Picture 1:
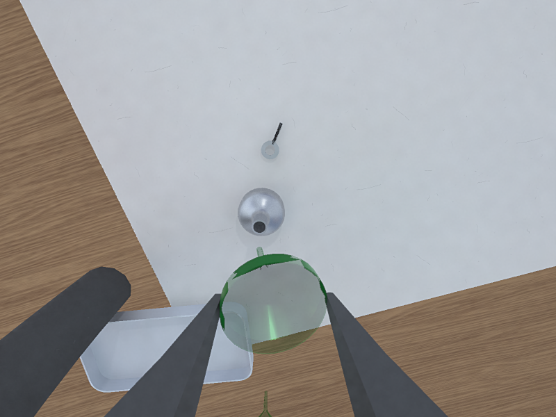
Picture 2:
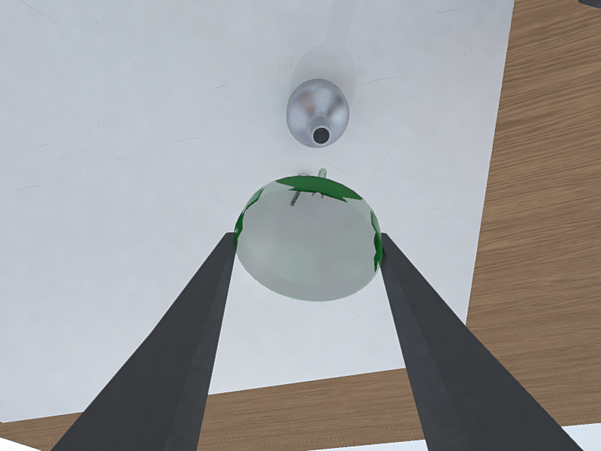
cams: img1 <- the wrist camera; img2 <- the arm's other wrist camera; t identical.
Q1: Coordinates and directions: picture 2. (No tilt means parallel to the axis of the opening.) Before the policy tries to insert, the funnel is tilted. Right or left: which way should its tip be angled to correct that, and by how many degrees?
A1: Left, 9 degrees

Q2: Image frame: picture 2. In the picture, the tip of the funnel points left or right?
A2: right

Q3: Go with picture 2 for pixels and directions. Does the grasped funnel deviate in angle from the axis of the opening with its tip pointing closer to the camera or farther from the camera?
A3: farther
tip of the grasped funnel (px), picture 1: (259, 249)
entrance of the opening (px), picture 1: (259, 227)
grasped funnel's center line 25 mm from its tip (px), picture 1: (263, 263)
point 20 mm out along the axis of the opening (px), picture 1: (258, 234)
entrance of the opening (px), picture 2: (321, 135)
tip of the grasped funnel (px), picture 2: (322, 171)
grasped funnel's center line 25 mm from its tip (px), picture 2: (318, 190)
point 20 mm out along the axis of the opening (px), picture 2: (323, 145)
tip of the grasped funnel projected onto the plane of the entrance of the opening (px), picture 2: (317, 137)
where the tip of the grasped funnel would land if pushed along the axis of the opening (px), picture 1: (262, 225)
